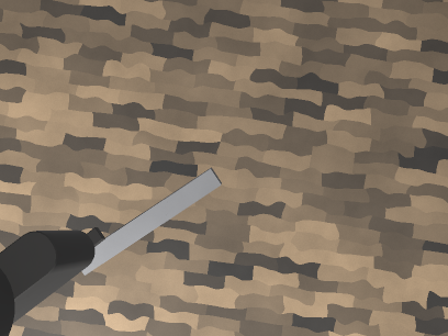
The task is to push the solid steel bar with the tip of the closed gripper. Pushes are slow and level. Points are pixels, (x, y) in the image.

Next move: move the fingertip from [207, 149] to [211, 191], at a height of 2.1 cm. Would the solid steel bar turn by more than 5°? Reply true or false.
true
